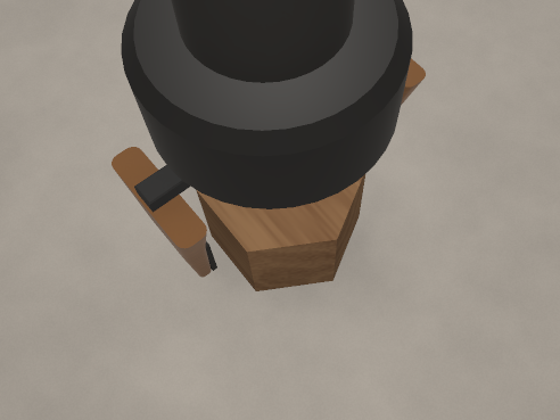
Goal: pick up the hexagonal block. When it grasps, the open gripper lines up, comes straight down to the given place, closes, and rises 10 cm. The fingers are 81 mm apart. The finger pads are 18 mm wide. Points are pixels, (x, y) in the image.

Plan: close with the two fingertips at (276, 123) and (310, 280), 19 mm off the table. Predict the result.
It's held firmly, and lifts cleanly.
